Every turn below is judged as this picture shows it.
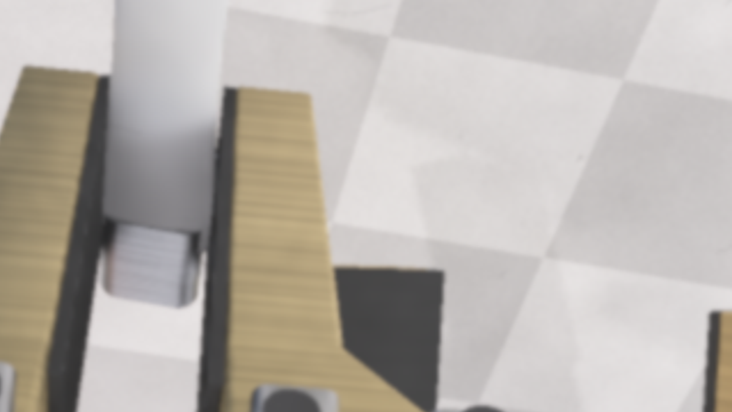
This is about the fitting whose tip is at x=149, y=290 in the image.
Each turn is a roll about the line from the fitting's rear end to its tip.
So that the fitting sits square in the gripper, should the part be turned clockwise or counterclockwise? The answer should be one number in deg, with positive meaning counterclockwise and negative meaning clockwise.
+8
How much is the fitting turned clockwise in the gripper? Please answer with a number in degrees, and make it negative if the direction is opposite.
+8
